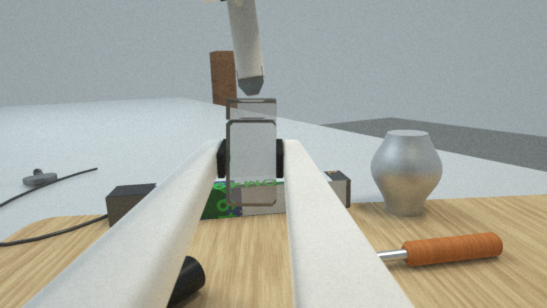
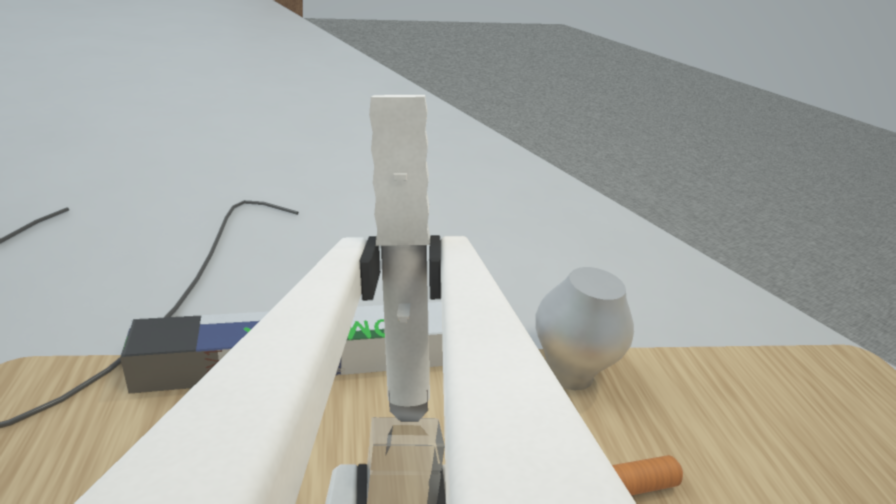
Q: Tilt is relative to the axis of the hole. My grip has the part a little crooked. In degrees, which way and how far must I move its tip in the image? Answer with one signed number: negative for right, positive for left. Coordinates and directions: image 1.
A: 8°
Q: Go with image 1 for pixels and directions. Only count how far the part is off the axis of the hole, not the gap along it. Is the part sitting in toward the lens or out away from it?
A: out
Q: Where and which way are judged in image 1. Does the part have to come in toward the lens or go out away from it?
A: in
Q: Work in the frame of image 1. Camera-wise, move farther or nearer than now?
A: Nearer
